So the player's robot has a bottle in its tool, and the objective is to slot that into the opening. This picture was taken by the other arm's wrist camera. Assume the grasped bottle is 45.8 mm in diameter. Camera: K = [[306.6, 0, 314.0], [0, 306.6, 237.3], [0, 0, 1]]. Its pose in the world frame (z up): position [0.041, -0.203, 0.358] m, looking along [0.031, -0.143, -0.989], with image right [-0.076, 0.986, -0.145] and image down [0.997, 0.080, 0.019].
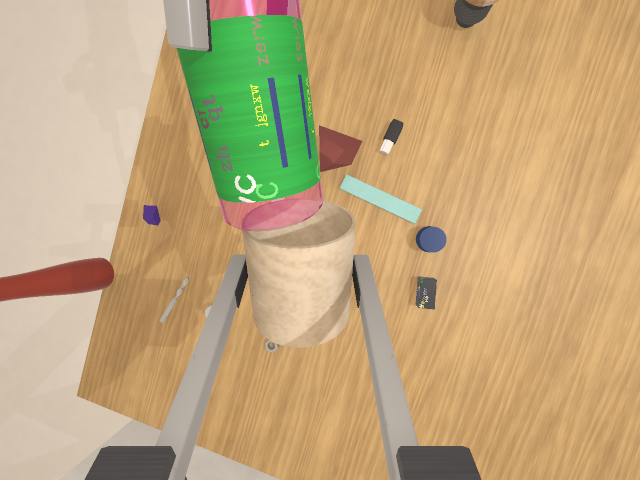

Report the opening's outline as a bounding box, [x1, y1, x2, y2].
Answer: [245, 199, 352, 246]
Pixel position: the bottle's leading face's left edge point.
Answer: [230, 218]
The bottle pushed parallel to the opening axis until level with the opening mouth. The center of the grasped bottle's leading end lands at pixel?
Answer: [275, 220]
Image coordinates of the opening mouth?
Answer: [299, 219]
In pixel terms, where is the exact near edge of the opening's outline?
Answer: [302, 246]
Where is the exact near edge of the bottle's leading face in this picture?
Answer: [273, 229]
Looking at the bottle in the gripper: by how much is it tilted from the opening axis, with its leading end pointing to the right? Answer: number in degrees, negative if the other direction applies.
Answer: 7
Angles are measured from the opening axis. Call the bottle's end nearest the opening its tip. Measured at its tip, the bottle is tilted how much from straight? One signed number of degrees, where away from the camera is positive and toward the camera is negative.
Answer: -3°
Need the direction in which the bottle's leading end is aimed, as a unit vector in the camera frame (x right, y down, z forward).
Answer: [0.12, 0.89, 0.45]
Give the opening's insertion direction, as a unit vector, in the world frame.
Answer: [0.89, 0.00, -0.46]
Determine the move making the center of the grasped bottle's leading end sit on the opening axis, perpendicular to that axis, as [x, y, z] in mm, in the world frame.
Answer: [-1.2, 10.9, -2.3]
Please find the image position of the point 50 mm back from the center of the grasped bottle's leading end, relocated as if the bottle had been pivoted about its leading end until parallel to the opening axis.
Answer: [266, 92]
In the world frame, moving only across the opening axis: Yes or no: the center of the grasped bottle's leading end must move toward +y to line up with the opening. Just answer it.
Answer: yes
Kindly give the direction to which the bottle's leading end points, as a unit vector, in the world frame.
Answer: [0.89, 0.13, -0.44]
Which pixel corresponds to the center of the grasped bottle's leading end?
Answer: [274, 211]
